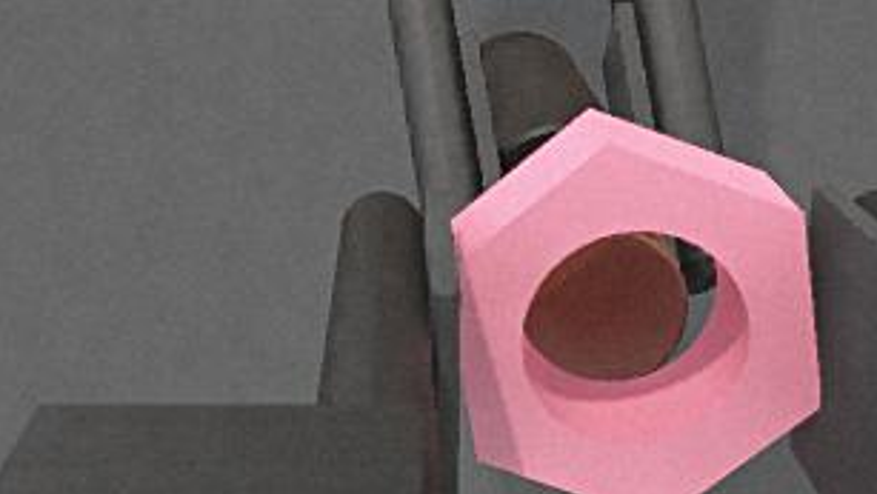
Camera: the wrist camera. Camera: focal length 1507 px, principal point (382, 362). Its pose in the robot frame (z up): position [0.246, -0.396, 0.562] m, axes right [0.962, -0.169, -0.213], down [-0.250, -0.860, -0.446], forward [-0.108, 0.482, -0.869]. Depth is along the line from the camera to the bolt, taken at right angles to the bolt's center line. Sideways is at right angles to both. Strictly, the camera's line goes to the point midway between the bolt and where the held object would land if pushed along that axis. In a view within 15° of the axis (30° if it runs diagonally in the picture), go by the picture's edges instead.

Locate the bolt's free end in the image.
(600, 311)
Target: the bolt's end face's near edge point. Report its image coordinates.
(570, 237)
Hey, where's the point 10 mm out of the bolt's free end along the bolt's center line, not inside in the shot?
(615, 349)
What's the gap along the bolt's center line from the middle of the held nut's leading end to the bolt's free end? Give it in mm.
7.6 mm
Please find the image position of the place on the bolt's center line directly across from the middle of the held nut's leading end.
(611, 340)
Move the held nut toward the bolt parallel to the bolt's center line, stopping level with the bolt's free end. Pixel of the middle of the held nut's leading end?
(602, 260)
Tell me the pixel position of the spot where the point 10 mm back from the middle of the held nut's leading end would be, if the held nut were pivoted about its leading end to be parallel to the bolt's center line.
(631, 325)
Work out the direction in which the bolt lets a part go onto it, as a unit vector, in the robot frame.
[0.00, 0.74, -0.67]
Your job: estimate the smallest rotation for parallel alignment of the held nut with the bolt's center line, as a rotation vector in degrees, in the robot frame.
[0, 1, 1]
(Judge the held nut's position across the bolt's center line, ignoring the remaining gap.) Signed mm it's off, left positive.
-1.8 mm
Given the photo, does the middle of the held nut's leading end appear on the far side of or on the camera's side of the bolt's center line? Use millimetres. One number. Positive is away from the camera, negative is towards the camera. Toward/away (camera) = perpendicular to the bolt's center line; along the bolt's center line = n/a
-4.2
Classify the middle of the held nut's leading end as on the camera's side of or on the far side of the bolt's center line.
Camera's side
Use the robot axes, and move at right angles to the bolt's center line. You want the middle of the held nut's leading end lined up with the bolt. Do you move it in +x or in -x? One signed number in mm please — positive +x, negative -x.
-1.2
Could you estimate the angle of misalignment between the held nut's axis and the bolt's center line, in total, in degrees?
1 degree
